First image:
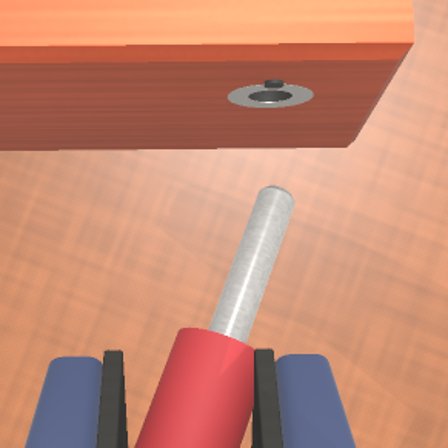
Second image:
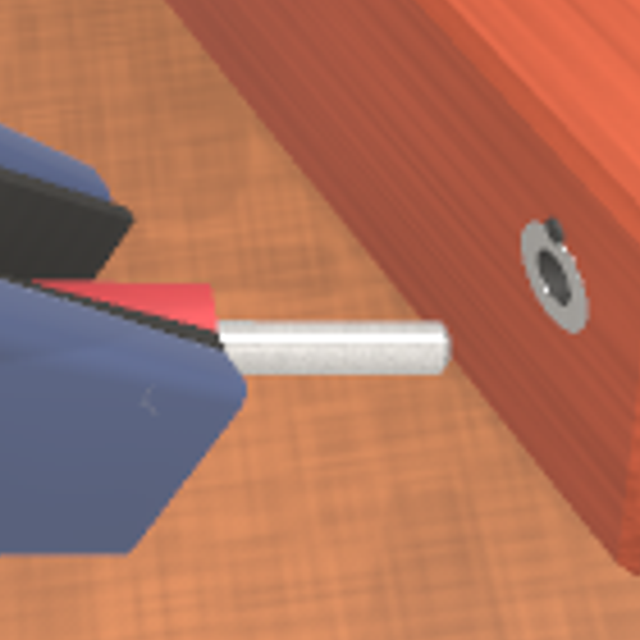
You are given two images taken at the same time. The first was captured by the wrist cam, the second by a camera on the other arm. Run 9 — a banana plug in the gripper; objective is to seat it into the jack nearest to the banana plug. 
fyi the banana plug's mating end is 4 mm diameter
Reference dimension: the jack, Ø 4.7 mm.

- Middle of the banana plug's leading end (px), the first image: (278, 192)
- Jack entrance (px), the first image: (270, 96)
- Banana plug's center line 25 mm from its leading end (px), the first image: (199, 414)
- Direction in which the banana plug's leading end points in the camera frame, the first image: [0.34, -0.86, 0.38]
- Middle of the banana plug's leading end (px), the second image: (445, 348)
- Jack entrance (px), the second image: (554, 277)
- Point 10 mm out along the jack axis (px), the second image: (441, 329)
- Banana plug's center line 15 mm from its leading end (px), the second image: (247, 348)
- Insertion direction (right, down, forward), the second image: [0.86, -0.42, 0.28]
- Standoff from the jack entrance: 10.1 mm
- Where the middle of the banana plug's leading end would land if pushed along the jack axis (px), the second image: (558, 295)
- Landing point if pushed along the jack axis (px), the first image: (276, 99)
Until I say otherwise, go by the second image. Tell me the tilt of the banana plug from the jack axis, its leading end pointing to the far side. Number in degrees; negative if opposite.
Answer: -2
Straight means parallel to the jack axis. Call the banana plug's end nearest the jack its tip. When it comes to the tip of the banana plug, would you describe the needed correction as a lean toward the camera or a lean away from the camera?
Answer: Away
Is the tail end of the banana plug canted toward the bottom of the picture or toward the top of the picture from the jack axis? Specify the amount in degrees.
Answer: Up, 24 degrees
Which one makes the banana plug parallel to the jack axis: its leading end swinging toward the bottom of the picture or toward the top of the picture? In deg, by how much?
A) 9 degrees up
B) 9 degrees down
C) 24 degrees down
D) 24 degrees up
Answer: D
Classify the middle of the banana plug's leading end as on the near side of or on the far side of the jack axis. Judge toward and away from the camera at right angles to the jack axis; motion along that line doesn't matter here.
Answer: Far side
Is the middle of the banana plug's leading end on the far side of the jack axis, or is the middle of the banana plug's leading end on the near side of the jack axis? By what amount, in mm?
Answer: Far side, 0.6 mm
